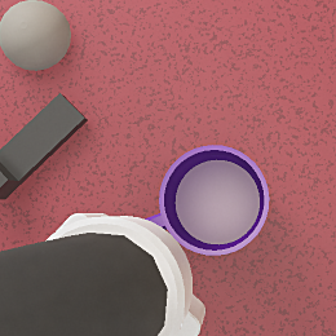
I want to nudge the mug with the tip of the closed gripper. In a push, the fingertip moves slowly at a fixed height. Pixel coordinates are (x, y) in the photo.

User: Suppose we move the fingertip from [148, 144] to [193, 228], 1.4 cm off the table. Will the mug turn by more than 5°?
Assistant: Yes.
